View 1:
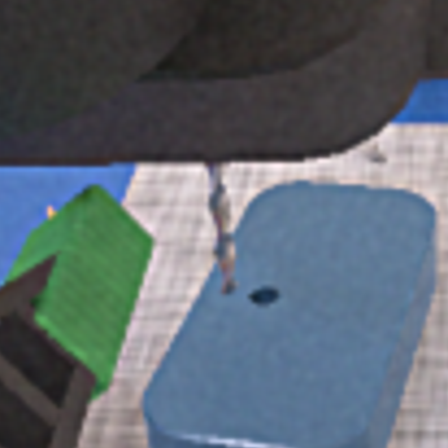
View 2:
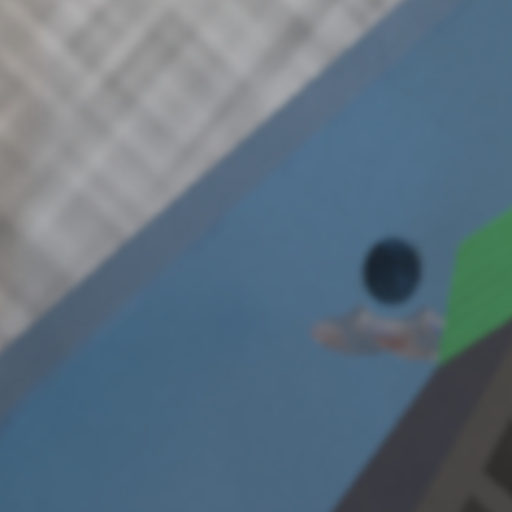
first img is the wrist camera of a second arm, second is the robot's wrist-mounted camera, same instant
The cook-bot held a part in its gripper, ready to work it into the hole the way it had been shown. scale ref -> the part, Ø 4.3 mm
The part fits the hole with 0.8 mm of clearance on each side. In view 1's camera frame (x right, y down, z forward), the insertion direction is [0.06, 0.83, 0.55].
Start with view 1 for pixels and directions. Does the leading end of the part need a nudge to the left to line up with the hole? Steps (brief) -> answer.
Leading end at (229, 290), hole at (264, 295)
Gap along the axis ≈ 8.5 mm
Pushed straight in, it lands at (233, 325)
Its miss has a component of 34.6 px to the left
Scale that way ≈ 5.0 px/mm
Offset = 34.6 / 5.0 = 6.9 mm
Answer: no
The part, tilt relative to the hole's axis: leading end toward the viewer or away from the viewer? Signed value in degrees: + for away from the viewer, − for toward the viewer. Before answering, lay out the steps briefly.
If it were straight, the part would be seen about 55° from end-on
It's seen about 55° from end-on
Its rear end leans 55 - 55 = 0°
Answer: 0
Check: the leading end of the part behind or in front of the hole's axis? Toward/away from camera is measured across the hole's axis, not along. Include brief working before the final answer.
View 1: leading end at (229, 290), hole at (264, 295)
View 2: leading end at (332, 328), hole at (394, 271)
Let g be the gap along the axis, d the offset away from view 1's camera, and s the offset to the right in view 1
s ≈ -6.9 mm
In view 1 it looks 1.6 mm out along the axis: 0.81 g + 0.58 d + 0.01 s = 1.6
In view 2 it looks 4.6 mm across the axis (down is positive): -0.88 d + 0.48 s = 4.6
Solving: g = 8.5 mm, d = -9.0 mm
Answer: in front
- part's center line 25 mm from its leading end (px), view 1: (215, 178)
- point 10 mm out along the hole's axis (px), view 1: (260, 254)
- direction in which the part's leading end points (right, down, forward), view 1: [0.06, 0.83, 0.55]
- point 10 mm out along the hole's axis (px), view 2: (450, 271)
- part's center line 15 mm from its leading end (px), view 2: (422, 332)
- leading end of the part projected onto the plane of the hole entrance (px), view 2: (287, 326)
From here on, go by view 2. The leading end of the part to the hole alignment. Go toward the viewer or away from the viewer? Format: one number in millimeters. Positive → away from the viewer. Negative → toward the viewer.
+10.3
